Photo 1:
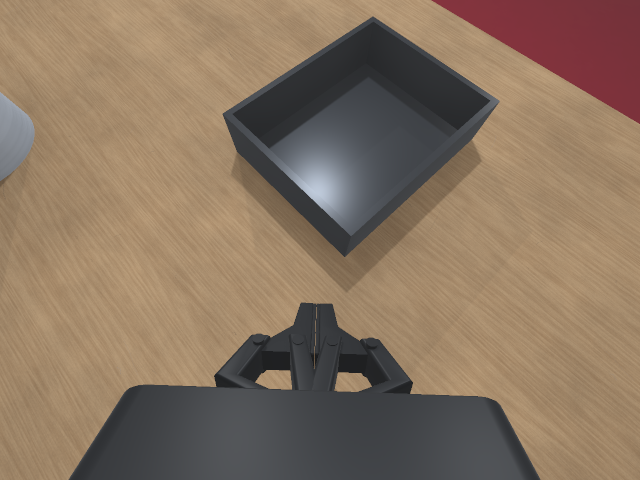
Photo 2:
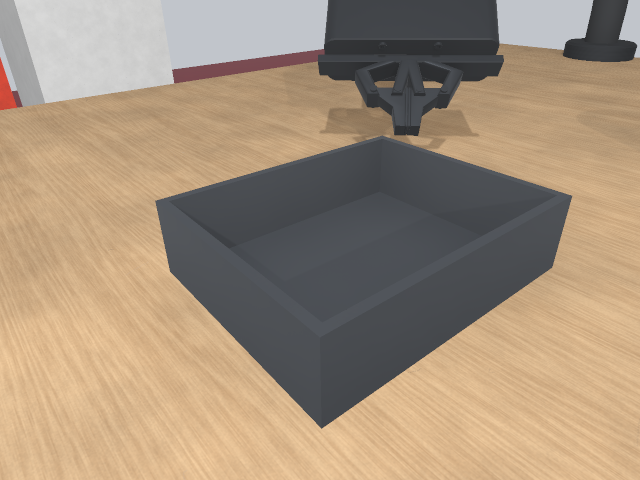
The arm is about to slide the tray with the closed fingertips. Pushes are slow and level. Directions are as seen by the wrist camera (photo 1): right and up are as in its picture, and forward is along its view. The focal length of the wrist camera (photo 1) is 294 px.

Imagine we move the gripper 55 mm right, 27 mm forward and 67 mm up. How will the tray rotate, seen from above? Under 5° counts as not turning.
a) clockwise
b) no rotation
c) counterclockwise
b

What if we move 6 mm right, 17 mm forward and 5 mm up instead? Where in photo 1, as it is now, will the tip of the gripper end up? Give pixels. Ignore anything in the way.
(327, 294)

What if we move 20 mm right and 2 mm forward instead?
(359, 310)

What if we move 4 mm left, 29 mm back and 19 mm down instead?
(303, 381)
